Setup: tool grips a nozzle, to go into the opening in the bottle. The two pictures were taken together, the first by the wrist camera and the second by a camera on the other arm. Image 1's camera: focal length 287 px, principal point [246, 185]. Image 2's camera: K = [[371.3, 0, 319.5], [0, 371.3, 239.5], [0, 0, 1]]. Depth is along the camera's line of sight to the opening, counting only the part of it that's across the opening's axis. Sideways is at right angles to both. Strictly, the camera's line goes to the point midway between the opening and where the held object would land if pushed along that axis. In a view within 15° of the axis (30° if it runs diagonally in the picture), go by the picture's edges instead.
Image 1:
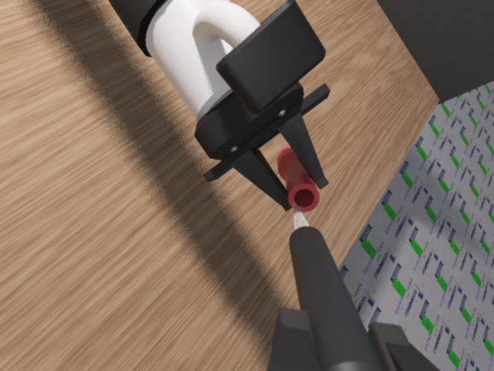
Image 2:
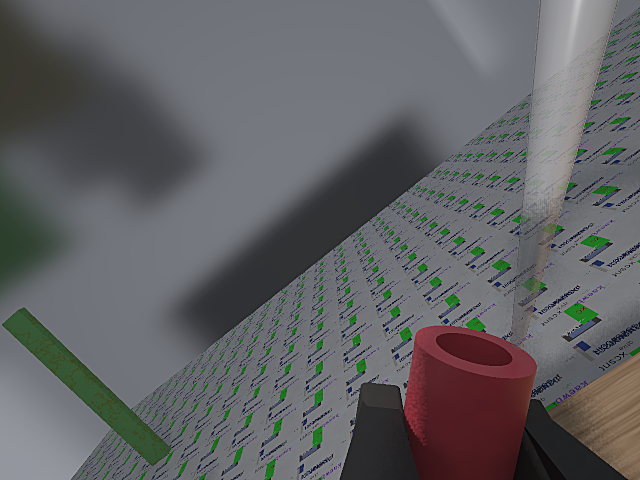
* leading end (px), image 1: [294, 203]
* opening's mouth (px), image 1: [304, 198]
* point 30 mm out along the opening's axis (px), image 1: [311, 221]
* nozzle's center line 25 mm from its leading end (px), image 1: [299, 218]
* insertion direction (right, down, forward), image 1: [0.07, -0.34, 0.94]
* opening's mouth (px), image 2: [472, 348]
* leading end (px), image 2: [516, 346]
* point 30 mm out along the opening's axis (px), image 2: [507, 157]
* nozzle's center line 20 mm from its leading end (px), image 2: [538, 220]
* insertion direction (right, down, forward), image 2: [-0.11, 0.98, 0.16]
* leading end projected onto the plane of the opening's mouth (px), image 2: [514, 355]
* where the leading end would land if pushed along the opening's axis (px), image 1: [294, 202]

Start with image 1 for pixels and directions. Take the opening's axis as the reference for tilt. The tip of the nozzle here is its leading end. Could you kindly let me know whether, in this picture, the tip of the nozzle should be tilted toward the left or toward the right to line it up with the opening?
The tip should be tilted toward the right.

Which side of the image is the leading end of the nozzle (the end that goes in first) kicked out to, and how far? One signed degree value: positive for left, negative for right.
2°

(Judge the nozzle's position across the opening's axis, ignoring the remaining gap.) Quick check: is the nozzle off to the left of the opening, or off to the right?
It's off to the left.

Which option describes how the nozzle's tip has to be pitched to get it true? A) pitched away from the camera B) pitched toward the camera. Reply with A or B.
B

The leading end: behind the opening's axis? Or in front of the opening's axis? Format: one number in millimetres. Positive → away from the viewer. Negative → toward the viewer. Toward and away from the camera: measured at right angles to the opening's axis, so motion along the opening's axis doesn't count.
+1.2

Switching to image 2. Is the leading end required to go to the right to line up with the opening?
no

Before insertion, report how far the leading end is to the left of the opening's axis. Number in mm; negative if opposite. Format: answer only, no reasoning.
-6.0
